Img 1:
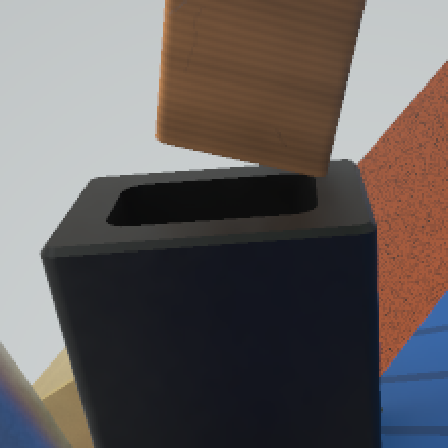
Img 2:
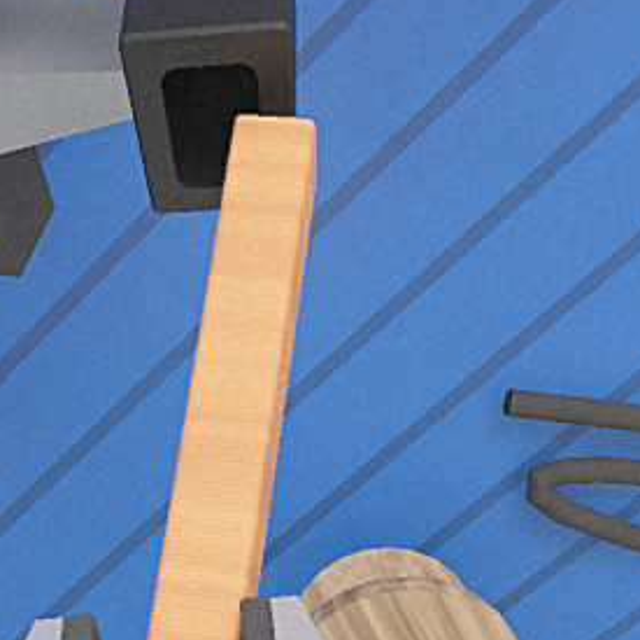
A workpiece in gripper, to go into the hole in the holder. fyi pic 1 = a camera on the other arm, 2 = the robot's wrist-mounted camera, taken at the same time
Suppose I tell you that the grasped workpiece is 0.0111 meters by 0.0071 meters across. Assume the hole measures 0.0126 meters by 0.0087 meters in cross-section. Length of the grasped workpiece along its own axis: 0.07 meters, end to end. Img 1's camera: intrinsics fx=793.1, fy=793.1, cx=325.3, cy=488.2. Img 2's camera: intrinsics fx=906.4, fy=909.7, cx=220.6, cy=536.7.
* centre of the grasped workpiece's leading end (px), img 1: (245, 139)
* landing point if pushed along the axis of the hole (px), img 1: (248, 171)
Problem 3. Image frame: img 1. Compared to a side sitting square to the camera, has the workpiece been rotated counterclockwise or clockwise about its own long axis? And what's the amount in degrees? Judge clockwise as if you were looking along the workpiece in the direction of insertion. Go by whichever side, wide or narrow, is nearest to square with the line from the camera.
clockwise, 1°
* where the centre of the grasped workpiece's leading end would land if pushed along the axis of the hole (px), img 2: (277, 144)
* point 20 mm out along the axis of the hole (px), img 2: (205, 287)
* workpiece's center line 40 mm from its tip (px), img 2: (211, 578)
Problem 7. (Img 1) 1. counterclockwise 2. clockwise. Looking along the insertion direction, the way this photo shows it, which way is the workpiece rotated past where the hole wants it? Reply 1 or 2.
2
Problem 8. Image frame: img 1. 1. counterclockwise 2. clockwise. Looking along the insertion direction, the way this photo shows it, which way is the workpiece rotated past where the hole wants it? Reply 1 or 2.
2
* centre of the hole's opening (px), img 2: (214, 130)
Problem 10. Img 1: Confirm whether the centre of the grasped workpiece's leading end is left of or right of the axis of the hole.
right
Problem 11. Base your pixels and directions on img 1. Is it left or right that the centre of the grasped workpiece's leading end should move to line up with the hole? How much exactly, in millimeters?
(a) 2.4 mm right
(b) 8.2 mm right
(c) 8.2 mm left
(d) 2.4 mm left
d
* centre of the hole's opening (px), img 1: (215, 198)
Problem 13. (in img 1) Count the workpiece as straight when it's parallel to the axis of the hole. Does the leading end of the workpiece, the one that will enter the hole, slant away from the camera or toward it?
away
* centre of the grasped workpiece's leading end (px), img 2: (276, 158)
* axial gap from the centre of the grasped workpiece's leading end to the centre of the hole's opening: 2.1 mm
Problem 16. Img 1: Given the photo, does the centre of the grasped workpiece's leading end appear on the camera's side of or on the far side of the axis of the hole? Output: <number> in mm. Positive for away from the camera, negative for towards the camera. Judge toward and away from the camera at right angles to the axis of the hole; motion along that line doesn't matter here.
5.5
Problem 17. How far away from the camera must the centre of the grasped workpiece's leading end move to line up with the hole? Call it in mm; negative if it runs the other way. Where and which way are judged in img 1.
-5.5
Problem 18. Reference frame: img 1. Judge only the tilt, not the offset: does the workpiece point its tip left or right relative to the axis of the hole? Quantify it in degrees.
left, 15°
